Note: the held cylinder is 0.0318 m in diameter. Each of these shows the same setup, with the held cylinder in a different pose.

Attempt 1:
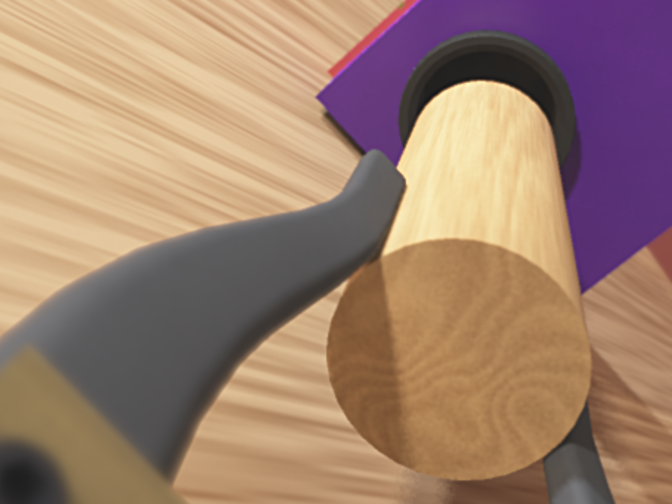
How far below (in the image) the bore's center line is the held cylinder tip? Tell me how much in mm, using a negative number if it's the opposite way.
0.0

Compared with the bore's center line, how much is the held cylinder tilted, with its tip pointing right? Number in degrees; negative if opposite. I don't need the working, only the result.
0

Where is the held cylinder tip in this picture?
(482, 151)

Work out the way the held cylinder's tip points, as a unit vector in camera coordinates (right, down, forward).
[0.11, -0.20, 0.97]

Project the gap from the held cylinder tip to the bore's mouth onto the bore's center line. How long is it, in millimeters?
Hard to tell from nearly end-on: probably 10 to 32 mm. A look from the side would help.

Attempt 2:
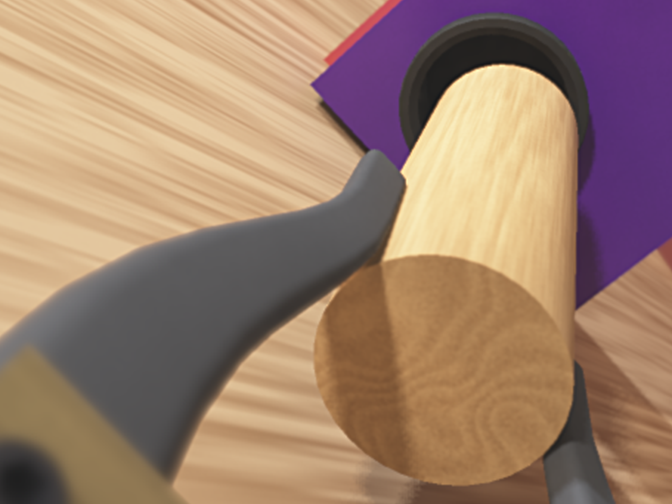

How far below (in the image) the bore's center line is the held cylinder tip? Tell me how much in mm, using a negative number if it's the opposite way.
2.3

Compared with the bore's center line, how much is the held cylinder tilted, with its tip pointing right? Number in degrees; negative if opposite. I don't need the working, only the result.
4

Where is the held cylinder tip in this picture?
(504, 135)

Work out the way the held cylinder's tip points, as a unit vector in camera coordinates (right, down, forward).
[0.18, -0.26, 0.95]

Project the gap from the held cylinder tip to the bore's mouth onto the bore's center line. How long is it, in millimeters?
Hard to tell from nearly end-on: probably 0 to 19 mm. A look from the side would help.

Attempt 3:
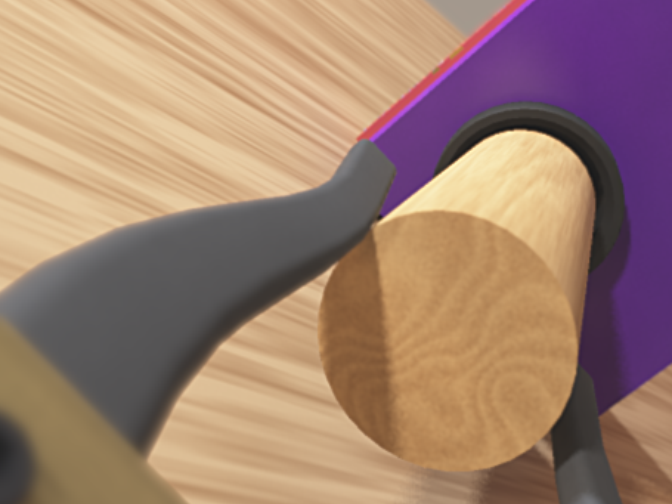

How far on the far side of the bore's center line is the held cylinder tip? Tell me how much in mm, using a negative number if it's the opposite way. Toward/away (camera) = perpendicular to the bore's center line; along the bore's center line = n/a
-2.0

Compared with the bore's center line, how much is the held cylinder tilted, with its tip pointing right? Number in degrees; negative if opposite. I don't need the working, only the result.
5

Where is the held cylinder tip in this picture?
(521, 202)

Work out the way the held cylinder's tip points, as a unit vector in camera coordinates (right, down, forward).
[0.23, -0.05, 0.97]

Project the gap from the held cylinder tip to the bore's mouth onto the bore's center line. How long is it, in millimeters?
7.2 mm

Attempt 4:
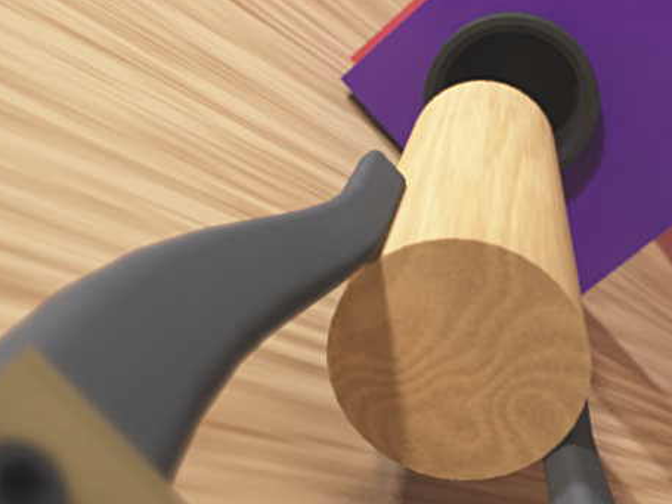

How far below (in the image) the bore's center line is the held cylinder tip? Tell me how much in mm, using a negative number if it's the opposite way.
5.0

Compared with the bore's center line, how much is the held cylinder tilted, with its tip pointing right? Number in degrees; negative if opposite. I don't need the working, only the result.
0

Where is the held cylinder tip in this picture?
(482, 151)

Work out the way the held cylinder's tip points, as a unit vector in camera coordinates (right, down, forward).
[0.11, -0.20, 0.97]

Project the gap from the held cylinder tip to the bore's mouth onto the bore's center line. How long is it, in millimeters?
Hard to tell from nearly end-on: probably 13 to 35 mm. A look from the side would help.

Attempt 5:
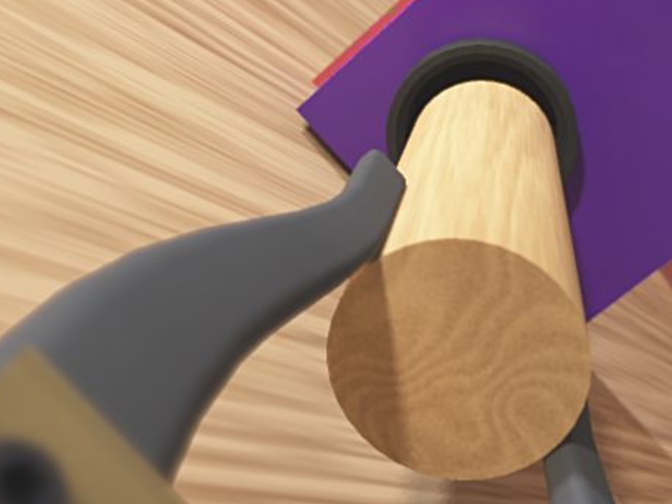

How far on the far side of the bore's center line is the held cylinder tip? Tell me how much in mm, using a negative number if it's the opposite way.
0.8

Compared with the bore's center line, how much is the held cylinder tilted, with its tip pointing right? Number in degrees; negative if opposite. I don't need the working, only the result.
0

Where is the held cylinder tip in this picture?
(482, 151)

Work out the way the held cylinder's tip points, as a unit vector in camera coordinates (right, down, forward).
[0.11, -0.20, 0.97]

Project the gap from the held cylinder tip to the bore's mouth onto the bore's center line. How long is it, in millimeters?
8.0 mm

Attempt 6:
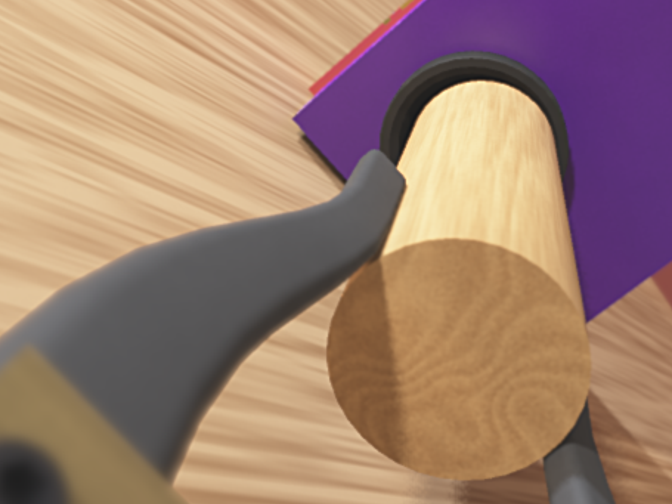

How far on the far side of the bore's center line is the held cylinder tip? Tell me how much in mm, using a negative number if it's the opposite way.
-3.1

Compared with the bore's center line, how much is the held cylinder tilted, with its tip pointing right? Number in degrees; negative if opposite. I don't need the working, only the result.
0

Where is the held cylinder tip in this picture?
(482, 151)

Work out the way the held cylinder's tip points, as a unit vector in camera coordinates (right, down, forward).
[0.11, -0.20, 0.97]

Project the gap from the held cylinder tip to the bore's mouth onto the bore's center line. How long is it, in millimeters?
10.8 mm
